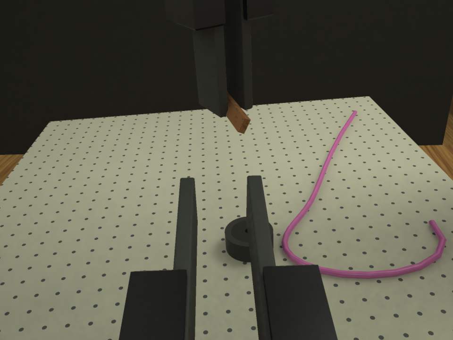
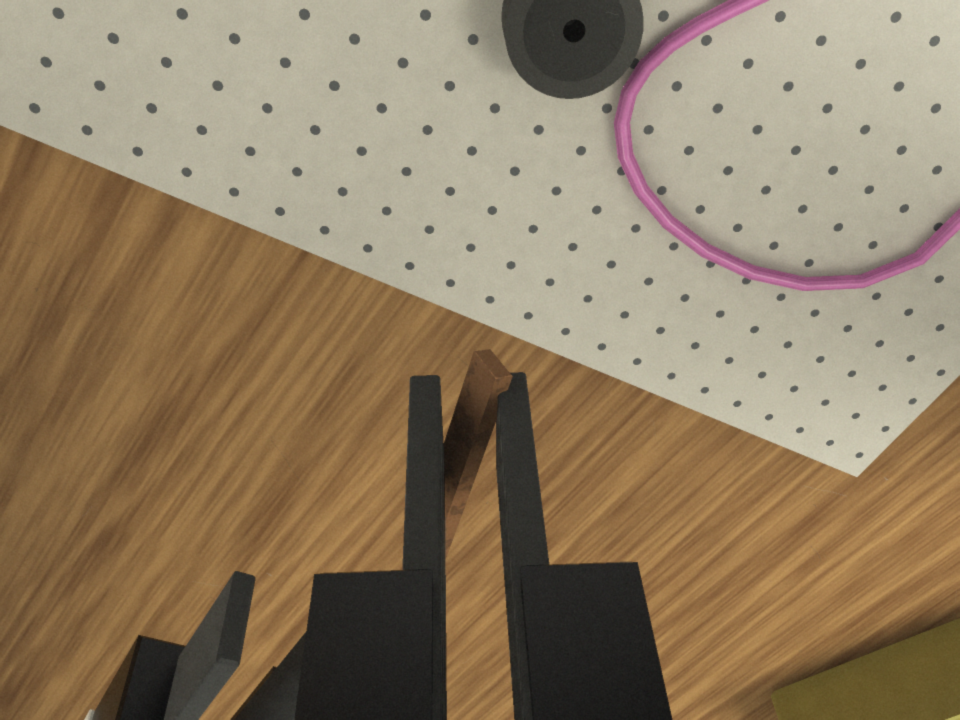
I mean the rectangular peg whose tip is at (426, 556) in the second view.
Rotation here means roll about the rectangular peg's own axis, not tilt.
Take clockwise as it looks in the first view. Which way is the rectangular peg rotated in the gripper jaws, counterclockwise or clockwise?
clockwise
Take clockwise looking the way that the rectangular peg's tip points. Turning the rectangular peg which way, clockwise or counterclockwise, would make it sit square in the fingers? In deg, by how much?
28 degrees clockwise
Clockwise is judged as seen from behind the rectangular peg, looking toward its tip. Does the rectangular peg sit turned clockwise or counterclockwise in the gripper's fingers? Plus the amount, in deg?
28 degrees counterclockwise
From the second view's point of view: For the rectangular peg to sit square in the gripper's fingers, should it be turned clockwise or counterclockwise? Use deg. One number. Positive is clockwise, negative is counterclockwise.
28
